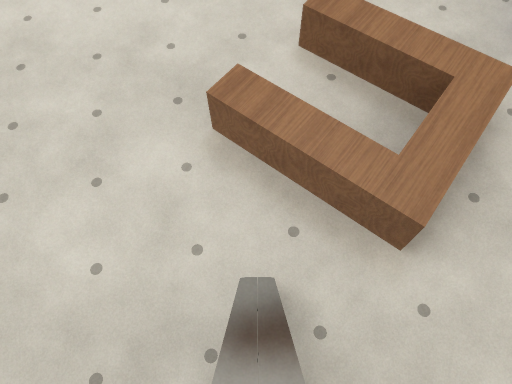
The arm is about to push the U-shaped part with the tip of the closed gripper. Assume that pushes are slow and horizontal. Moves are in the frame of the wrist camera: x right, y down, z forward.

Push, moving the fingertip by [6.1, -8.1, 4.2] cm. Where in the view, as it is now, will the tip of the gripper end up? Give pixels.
[364, 120]

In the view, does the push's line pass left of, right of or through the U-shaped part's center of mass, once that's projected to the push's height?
Through it

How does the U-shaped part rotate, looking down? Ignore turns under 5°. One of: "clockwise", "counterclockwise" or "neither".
neither

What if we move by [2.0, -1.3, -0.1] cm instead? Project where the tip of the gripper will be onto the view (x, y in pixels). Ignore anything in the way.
[301, 252]

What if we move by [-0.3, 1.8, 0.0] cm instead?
[251, 322]

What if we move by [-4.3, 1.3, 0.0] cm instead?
[160, 311]
